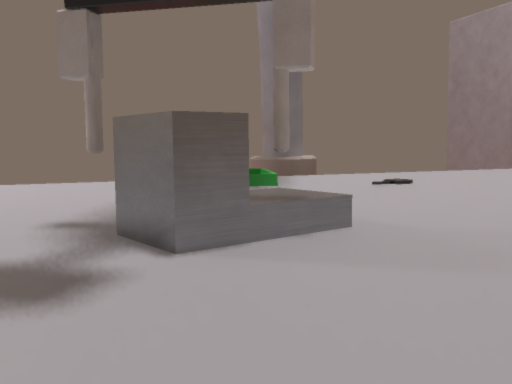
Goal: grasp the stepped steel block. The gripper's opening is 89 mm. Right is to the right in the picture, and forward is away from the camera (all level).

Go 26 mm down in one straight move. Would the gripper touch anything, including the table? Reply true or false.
true
